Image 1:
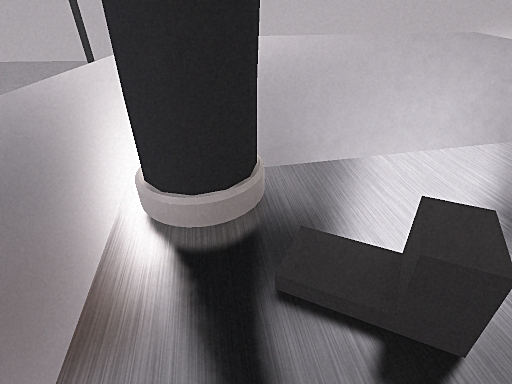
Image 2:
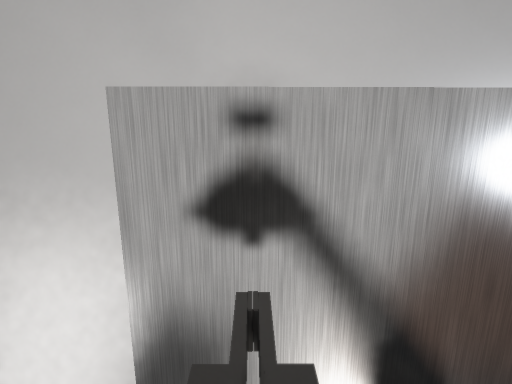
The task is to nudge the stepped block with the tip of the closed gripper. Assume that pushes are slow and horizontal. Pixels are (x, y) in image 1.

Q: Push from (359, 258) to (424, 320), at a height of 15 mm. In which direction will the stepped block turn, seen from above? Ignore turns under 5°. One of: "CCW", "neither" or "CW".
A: CCW
